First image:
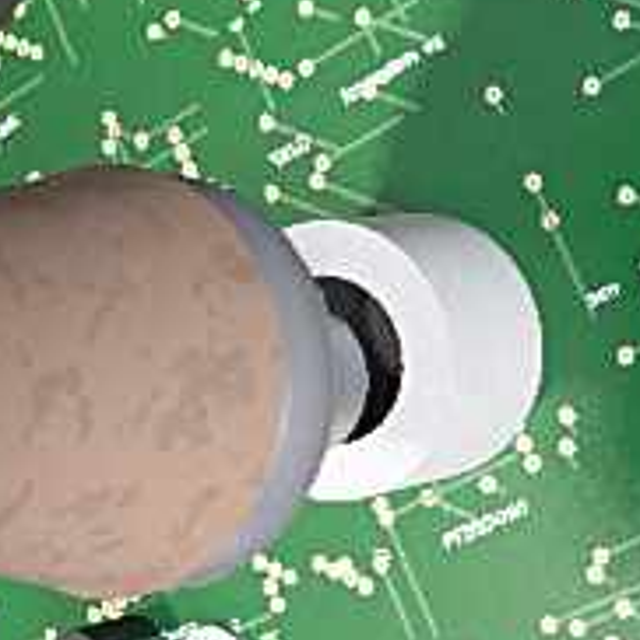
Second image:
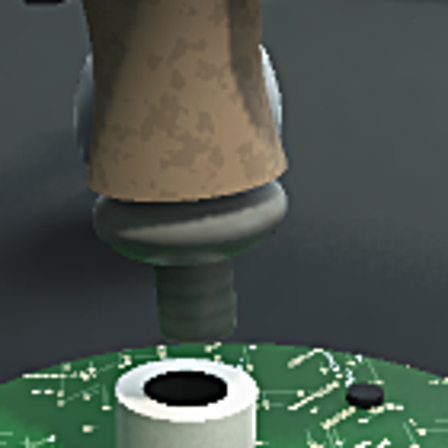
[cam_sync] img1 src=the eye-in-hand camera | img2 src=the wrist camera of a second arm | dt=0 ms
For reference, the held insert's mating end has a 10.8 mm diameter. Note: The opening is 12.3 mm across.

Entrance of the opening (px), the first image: (328, 360)
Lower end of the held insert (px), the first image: (302, 381)
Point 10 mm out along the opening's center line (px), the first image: (250, 373)
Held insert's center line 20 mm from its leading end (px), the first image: (127, 381)
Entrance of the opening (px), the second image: (186, 388)
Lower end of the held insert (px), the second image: (198, 330)
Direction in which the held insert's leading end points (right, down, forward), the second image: [0.10, 0.89, 0.45]
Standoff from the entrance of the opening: 8.0 mm
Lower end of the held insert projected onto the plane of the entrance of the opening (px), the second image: (197, 381)
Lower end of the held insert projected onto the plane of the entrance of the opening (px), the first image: (363, 371)

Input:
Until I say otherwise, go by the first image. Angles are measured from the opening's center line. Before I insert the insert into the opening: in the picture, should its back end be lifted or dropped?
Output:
Dropped

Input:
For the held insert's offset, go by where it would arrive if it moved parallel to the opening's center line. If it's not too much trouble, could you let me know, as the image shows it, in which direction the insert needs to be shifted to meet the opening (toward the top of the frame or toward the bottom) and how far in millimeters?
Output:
Toward the top of the frame, 1.1 mm

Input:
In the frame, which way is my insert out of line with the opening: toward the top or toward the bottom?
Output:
bottom

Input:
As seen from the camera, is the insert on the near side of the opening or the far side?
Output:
near

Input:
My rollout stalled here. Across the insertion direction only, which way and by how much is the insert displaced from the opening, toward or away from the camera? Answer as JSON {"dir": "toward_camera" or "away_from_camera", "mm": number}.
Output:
{"dir": "toward_camera", "mm": 2.7}
